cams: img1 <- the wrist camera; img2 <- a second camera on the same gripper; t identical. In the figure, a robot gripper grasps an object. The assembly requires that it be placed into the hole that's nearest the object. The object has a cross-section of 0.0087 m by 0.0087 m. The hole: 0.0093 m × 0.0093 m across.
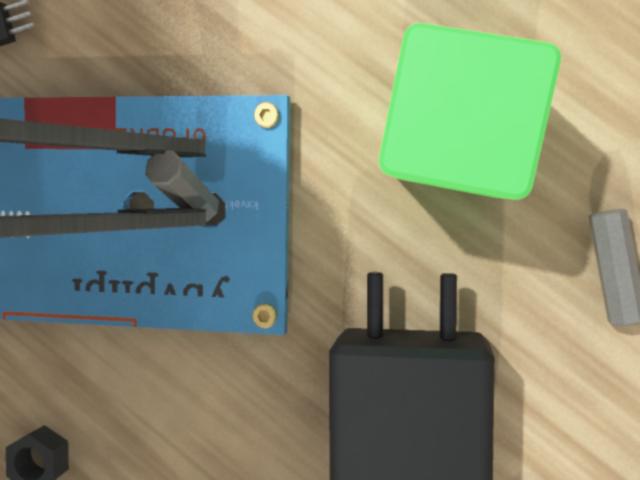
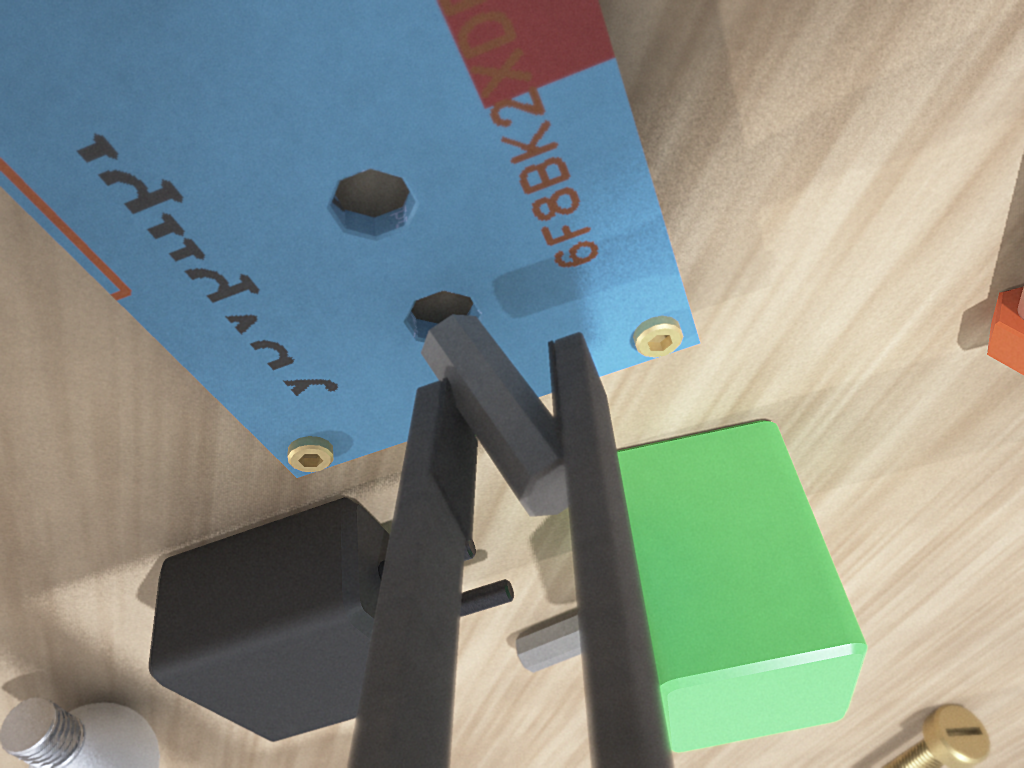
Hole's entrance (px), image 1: (209, 209)
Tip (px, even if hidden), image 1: (203, 207)
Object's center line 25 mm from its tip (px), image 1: (169, 173)
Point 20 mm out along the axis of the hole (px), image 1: (182, 211)
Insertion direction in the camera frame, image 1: [0.17, -0.07, 0.98]
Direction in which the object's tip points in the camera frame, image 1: [0.15, 0.27, 0.95]
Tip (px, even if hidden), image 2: (452, 340)
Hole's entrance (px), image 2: (443, 319)
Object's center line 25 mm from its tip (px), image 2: (541, 465)
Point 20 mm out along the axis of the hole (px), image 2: (458, 436)
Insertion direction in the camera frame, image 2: [-0.14, -0.76, 0.64]
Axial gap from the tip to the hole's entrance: 4 mm
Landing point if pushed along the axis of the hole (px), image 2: (449, 317)
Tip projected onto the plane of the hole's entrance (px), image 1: (208, 206)
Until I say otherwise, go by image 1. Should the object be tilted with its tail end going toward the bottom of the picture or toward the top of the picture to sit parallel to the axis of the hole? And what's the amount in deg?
Down, 20 degrees
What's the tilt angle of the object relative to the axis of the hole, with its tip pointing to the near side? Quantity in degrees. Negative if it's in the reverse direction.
-2
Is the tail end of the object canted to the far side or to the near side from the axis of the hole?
Near side
